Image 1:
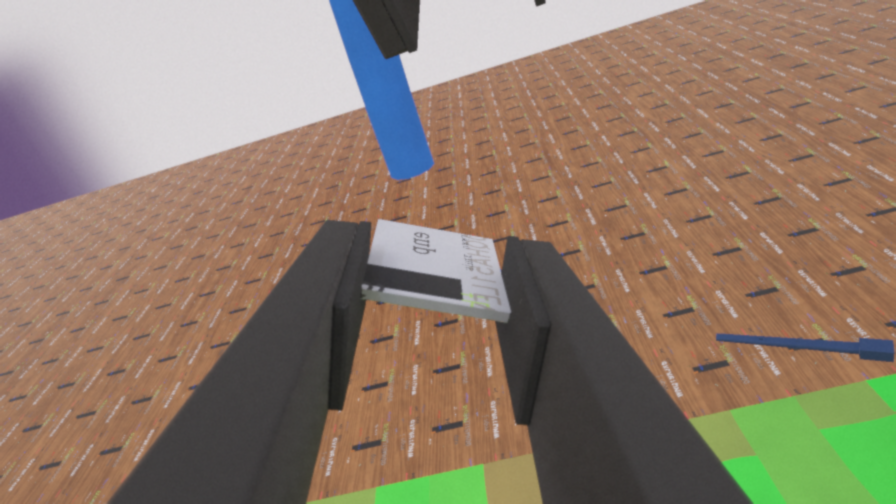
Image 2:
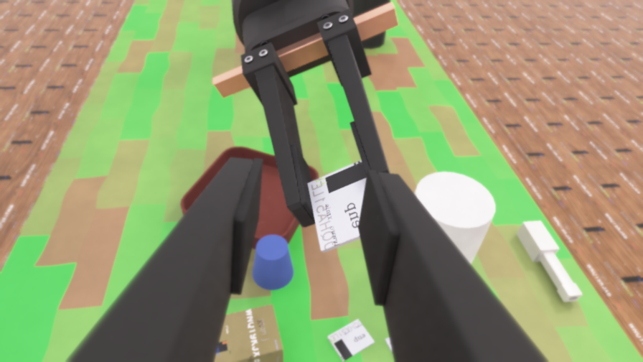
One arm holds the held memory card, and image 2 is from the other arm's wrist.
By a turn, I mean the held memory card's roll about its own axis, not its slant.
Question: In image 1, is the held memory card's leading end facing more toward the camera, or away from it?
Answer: Away

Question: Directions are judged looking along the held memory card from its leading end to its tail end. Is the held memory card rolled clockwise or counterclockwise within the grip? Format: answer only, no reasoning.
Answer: Counterclockwise
